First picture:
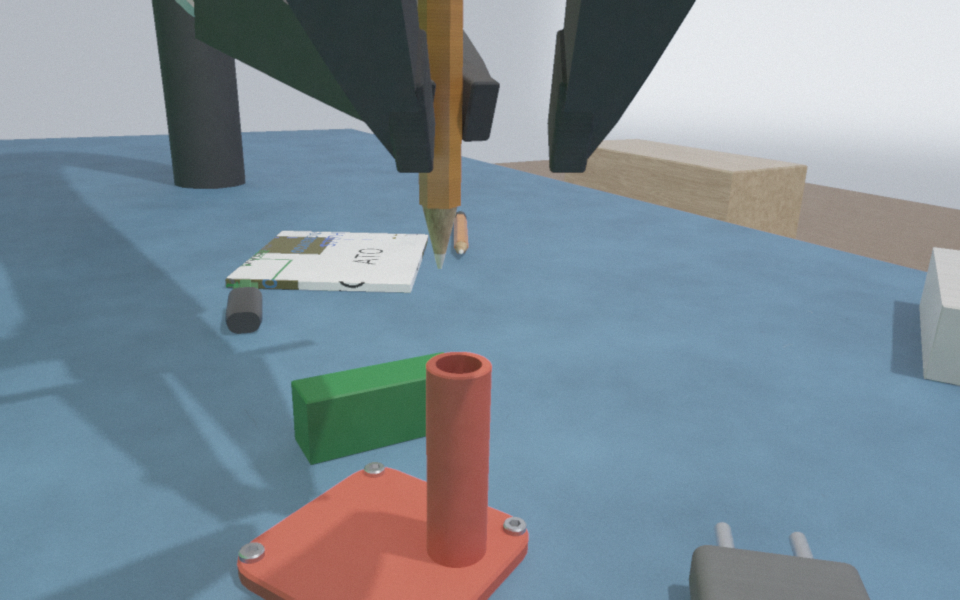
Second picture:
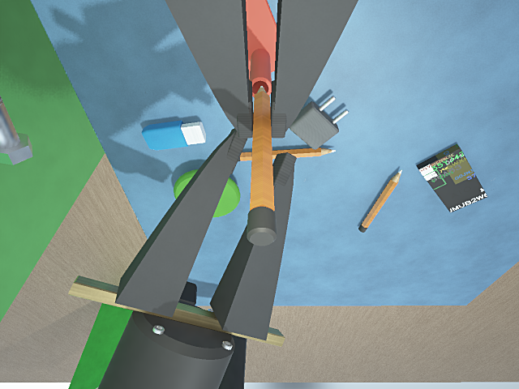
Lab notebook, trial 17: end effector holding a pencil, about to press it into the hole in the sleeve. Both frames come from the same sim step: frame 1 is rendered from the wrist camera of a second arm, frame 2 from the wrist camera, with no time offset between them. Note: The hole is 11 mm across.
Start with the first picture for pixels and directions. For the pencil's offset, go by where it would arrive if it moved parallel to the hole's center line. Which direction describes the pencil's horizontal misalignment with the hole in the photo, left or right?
Left
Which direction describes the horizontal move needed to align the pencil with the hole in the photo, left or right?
Right
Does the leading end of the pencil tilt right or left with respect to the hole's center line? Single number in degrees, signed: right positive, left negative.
0
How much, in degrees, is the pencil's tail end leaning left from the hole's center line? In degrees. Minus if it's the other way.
0
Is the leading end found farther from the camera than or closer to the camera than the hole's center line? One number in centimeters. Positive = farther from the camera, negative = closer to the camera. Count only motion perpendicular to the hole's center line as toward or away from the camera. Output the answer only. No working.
1.01
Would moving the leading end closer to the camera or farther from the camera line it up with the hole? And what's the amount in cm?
closer, 1.01 cm
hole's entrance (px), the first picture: (459, 363)
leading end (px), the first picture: (439, 268)
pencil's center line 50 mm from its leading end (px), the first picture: (440, 43)
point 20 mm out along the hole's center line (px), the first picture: (460, 282)
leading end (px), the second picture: (261, 86)
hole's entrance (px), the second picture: (260, 88)
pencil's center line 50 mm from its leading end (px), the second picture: (261, 135)
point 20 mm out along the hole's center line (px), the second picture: (260, 103)
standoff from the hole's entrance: 2.02 cm
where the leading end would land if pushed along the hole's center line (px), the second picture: (261, 72)
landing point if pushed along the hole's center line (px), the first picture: (439, 347)
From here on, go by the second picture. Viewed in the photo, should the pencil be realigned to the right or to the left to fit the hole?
Left
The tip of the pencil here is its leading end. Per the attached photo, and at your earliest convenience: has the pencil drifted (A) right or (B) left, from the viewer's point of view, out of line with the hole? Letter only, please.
A
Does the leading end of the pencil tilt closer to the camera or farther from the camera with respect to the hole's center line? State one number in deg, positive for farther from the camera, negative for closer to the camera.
0
